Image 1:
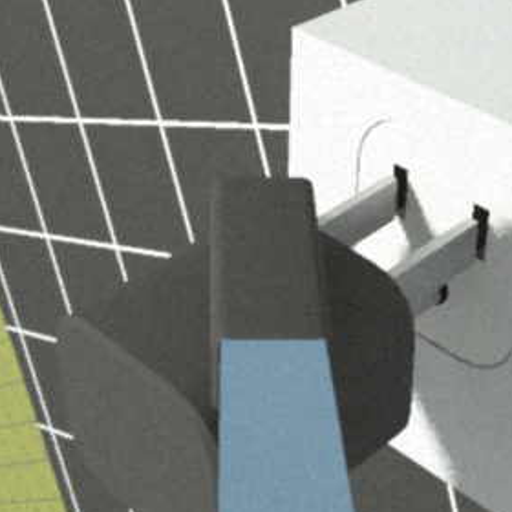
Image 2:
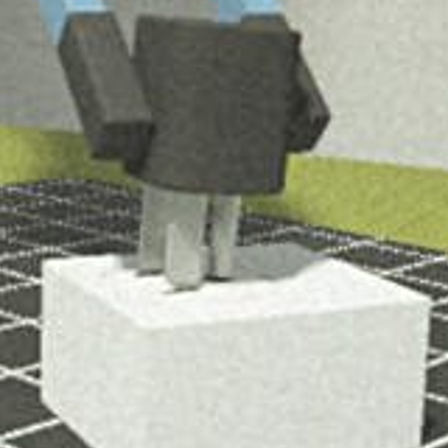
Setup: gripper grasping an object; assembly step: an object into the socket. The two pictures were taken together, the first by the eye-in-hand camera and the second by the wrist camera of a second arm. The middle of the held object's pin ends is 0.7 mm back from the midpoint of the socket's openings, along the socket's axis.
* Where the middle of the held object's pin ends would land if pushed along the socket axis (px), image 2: [191, 281]
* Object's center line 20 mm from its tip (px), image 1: [317, 325]
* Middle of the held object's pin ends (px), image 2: [191, 277]
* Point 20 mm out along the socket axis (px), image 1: [321, 310]
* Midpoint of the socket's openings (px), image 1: [434, 246]
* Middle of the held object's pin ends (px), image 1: [430, 250]
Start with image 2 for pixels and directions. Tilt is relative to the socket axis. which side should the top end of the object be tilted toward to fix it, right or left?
left
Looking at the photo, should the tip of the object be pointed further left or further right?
It should be pointed further right.
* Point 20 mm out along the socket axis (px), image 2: [193, 176]
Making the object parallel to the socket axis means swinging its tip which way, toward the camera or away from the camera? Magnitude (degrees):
2.2° away
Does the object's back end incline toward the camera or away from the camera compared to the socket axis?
Away
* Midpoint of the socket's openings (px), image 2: [190, 281]
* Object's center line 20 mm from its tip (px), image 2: [202, 172]
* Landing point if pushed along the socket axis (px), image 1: [434, 247]
